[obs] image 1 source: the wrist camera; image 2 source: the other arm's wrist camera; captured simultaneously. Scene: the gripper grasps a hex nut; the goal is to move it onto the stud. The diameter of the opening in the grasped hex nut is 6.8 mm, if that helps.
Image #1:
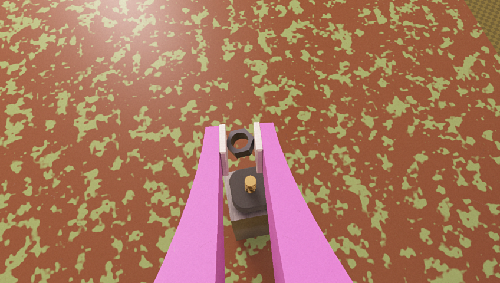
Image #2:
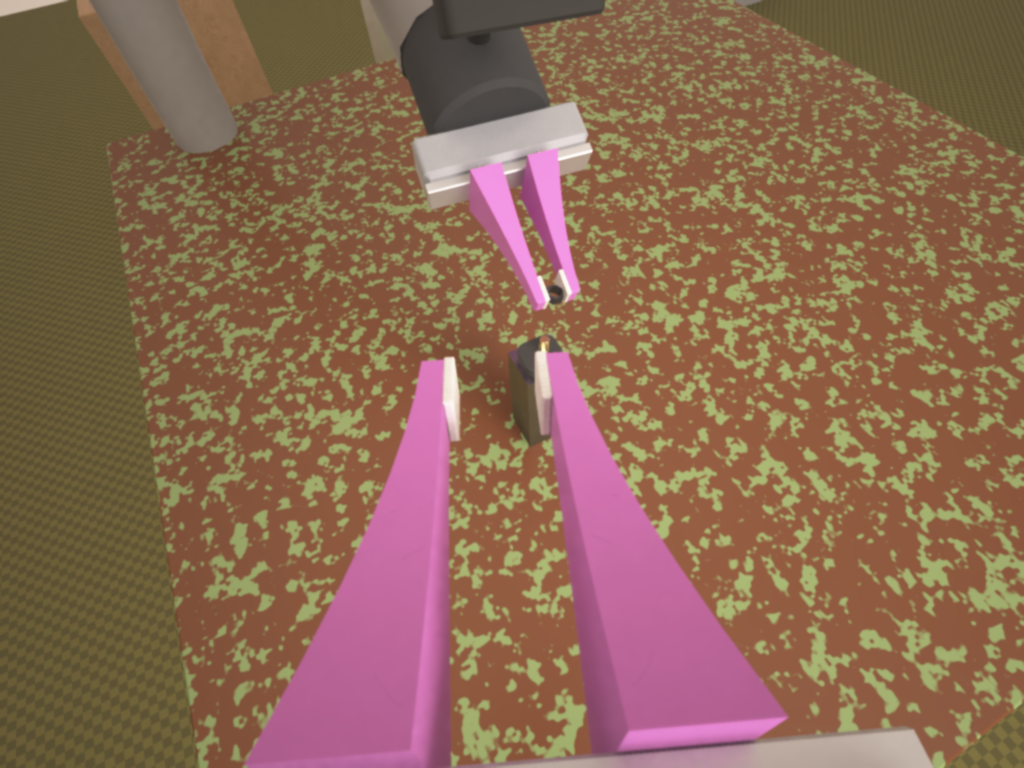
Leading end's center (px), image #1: (242, 146)
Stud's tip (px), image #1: (250, 180)
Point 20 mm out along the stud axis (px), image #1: (250, 165)
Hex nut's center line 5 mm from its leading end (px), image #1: (239, 140)
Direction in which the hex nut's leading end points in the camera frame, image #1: [0.17, 0.44, 0.88]
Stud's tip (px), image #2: (544, 339)
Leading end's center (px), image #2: (553, 297)
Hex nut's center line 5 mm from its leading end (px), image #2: (555, 291)
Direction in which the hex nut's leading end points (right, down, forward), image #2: [-0.14, 0.51, 0.85]
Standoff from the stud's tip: 40.1 mm
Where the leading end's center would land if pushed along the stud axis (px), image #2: (549, 337)
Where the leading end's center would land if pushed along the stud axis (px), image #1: (244, 180)

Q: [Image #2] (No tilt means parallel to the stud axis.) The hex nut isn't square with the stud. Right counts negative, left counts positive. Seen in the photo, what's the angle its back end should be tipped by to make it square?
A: 9°

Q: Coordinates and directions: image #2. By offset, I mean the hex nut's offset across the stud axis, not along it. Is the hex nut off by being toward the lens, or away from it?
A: Away from the lens, 1.2 mm.

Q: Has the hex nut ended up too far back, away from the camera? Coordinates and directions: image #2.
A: Yes

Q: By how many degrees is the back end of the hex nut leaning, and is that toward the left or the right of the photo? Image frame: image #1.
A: 9°, toward the left.

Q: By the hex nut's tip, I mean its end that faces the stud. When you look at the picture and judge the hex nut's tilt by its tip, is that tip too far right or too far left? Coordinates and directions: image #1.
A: The tip is too far right.
